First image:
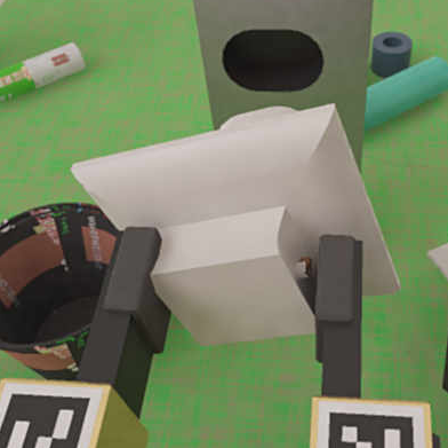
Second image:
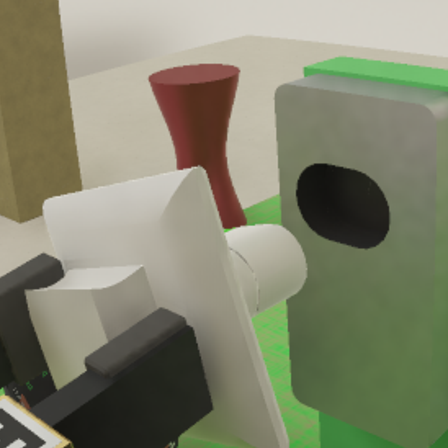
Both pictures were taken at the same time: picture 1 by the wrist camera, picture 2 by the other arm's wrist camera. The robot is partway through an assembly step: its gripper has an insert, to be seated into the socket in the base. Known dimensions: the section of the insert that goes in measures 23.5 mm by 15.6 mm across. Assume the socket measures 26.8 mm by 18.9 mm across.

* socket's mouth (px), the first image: (272, 61)
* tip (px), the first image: (266, 135)
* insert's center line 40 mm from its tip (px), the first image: (242, 269)
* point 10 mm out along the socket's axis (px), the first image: (270, 84)
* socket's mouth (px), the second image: (341, 205)
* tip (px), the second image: (267, 259)
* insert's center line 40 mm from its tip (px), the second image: (113, 335)
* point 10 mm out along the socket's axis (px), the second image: (313, 220)
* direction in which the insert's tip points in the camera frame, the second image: [0.68, -0.33, 0.66]
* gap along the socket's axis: 26 mm
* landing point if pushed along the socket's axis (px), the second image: (341, 219)
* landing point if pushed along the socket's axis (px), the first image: (273, 73)
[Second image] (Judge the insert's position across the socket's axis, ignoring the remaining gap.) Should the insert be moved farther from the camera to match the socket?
No
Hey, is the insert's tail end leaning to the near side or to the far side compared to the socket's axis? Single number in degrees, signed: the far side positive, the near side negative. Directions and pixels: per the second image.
2
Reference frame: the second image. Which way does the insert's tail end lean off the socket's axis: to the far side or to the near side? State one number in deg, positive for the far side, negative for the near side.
2
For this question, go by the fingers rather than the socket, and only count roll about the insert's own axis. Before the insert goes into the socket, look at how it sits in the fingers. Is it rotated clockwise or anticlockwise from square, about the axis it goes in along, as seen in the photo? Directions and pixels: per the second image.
It's rotated anticlockwise from square.
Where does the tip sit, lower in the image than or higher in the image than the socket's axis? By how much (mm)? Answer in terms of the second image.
lower, 3 mm
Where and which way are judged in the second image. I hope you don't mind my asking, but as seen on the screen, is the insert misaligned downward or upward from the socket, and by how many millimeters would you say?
Downward, 3 mm
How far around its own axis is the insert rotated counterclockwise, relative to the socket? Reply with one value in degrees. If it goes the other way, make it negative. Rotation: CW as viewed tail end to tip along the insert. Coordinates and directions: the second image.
18
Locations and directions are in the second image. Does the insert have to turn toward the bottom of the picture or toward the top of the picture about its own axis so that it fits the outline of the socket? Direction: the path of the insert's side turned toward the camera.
down
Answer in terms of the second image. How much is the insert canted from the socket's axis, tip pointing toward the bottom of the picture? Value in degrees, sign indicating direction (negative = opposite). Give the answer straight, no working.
1
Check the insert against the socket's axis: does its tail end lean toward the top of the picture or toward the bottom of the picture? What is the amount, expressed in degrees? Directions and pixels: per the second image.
up, 1°
